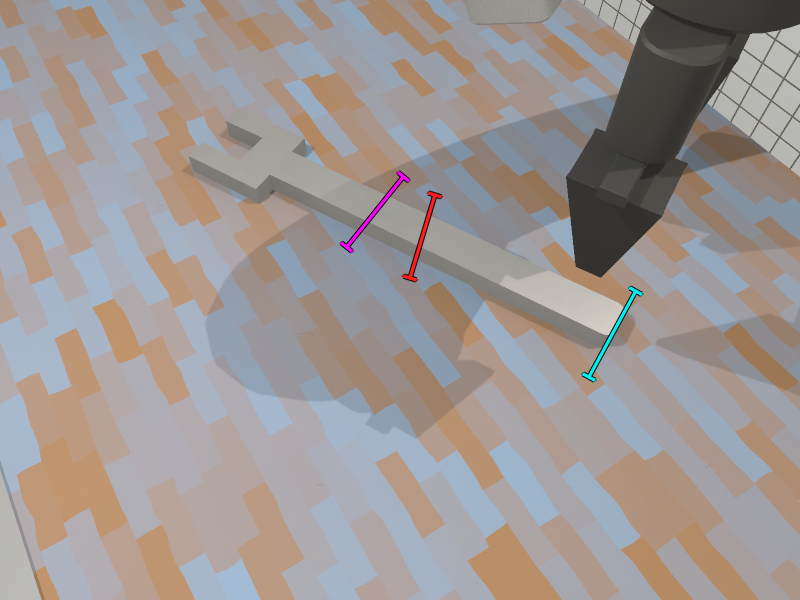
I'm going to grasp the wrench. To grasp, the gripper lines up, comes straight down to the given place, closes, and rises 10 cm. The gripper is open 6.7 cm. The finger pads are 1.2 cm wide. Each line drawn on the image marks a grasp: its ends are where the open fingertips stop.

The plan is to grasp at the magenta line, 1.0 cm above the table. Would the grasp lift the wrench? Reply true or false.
true
